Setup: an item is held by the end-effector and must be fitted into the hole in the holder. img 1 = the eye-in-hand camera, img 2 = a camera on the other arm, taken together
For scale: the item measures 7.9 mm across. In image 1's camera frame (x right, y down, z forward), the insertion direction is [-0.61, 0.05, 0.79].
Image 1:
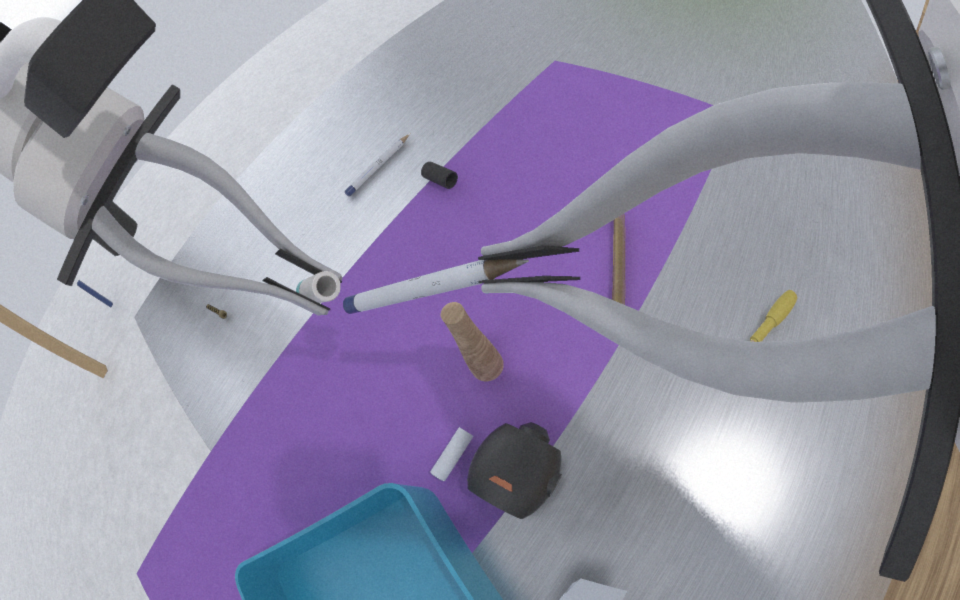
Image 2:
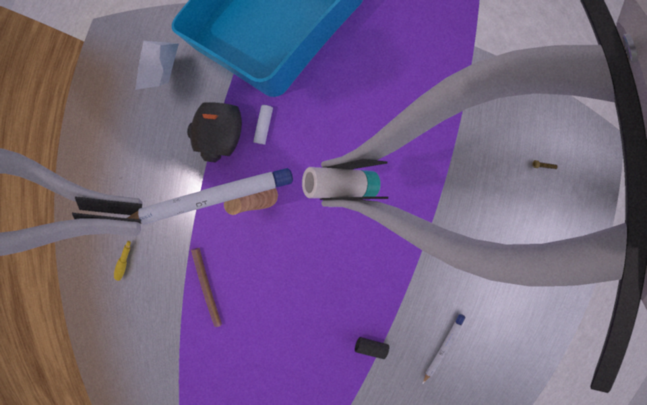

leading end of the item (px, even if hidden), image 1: (348, 305)
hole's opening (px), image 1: (326, 286)
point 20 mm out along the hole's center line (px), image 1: (340, 282)
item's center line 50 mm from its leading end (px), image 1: (432, 284)
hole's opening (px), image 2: (308, 182)
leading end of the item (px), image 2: (291, 175)
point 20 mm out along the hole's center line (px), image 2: (265, 181)
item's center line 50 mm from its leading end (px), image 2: (189, 202)
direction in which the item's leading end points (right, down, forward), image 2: [0.93, -0.26, 0.27]
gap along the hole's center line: 2.9 mm
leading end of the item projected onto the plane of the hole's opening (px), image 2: (296, 175)
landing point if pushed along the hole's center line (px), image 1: (346, 305)
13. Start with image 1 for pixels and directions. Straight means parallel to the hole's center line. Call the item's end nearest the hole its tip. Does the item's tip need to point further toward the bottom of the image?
No
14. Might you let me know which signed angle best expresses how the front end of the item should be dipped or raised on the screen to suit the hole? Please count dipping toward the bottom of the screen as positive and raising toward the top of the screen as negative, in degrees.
-3°
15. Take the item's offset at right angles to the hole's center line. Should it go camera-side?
Yes.
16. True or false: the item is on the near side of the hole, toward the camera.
False
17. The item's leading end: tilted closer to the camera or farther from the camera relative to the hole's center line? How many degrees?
closer, 20 degrees
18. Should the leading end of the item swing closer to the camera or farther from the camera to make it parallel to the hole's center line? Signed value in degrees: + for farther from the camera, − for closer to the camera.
+20
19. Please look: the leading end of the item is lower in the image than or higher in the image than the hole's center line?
lower
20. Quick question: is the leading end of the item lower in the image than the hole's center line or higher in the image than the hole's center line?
lower
